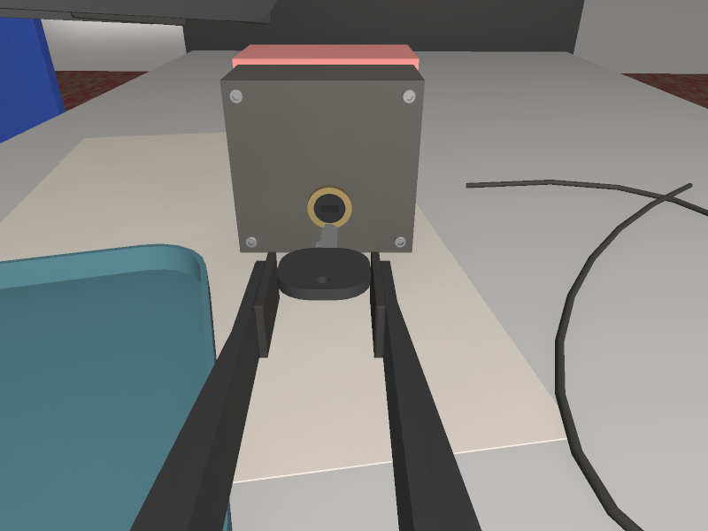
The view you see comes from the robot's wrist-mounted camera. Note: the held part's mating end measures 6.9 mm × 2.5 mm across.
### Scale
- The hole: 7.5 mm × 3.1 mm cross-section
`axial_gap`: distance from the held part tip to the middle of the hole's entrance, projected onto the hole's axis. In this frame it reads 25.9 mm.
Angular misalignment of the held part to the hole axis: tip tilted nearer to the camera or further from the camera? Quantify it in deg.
further, 3°
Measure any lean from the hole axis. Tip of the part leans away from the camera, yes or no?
Yes
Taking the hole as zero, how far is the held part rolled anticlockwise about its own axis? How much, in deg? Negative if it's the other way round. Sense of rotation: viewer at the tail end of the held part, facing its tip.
0
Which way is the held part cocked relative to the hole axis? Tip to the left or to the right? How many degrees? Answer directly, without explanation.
0°
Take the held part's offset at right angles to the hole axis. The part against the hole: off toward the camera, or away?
toward the camera
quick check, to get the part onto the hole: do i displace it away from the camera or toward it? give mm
away from the camera, 4.2 mm
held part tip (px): (328, 226)
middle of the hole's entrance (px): (329, 208)
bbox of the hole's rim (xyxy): [320, 205, 338, 212]
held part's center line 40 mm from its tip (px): (323, 279)
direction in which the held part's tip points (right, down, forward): [0.00, -0.46, 0.89]
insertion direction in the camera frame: [0.00, -0.51, 0.86]
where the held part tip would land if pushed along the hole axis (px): (329, 199)
